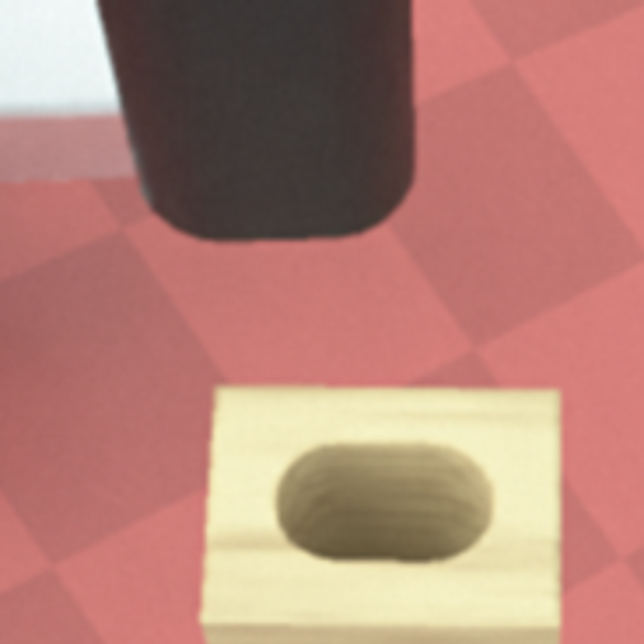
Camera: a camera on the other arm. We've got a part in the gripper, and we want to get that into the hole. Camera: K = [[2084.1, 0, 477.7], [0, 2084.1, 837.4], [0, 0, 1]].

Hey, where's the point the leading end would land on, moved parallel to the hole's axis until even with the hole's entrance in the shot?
(322, 514)

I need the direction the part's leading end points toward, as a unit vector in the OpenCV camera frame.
[-0.01, 0.29, 0.96]

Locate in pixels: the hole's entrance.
(384, 500)

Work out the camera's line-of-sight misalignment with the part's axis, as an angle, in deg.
35.0

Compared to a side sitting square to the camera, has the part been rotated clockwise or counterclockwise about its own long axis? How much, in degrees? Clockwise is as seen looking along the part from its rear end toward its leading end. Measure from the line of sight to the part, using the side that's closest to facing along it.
5.5° clockwise

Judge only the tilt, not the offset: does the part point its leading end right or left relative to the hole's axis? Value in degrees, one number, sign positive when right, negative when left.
-0.1

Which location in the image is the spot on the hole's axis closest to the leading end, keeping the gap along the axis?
(359, 155)

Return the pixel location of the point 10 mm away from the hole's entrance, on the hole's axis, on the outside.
(376, 391)

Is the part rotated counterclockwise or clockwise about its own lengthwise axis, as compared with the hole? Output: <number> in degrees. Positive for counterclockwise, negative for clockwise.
3.2

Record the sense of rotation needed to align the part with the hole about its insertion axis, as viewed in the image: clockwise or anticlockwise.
clockwise

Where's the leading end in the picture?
(277, 173)

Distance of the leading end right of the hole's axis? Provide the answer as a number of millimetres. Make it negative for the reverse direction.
-3.1

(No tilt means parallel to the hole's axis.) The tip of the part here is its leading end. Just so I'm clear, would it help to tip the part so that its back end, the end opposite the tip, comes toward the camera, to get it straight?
No
